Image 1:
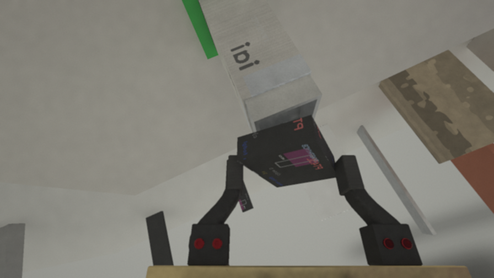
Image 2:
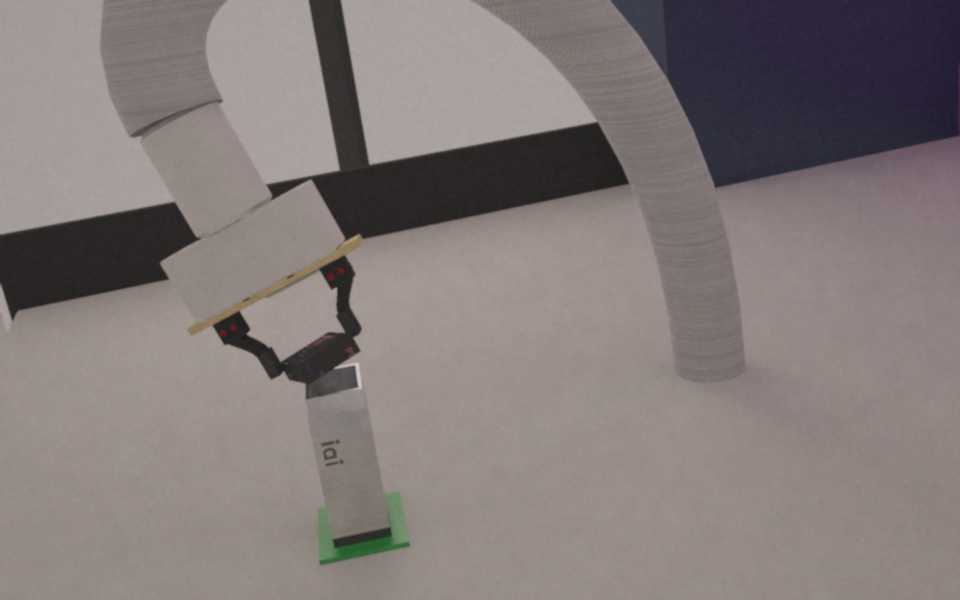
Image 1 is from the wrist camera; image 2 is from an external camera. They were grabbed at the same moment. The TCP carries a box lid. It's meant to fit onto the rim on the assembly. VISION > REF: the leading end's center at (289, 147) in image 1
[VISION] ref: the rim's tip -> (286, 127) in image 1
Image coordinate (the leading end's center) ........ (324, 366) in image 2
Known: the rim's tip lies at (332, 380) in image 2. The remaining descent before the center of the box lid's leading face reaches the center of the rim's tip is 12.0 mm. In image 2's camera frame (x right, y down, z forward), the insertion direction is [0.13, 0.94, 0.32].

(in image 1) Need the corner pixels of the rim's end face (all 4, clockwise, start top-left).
(253, 121), (322, 94), (310, 132), (261, 151)
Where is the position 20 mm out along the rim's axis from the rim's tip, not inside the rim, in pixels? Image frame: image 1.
(301, 156)
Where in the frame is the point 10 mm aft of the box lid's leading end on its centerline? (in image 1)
(291, 162)
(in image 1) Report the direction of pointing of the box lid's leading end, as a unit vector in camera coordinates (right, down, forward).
[0.00, -0.86, 0.50]
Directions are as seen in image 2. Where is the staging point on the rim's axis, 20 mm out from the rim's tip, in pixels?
(327, 353)
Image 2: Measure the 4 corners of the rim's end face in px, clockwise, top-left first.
(305, 372), (358, 362), (362, 388), (305, 399)
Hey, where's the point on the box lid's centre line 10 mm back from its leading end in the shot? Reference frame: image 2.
(317, 354)
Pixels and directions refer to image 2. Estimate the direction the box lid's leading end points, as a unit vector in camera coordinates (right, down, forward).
[0.47, 0.86, 0.20]
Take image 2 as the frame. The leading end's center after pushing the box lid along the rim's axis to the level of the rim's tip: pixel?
(327, 382)
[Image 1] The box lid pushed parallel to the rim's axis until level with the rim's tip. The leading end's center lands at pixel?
(281, 130)
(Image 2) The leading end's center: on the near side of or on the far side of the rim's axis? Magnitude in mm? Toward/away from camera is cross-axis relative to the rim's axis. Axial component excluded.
Near side, 1 mm
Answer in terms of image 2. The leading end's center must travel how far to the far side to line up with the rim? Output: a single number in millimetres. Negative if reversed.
1
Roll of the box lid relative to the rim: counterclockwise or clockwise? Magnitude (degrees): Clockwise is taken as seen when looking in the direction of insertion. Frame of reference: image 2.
Counterclockwise, 21°
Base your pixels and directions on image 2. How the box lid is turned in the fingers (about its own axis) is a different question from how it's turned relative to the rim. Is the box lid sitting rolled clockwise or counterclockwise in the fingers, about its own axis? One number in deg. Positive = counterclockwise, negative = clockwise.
30
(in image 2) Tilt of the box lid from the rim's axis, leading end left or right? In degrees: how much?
Right, 19°
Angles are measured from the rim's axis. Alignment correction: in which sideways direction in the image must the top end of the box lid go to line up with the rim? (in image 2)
Right
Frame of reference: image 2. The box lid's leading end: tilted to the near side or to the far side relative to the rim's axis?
Near side
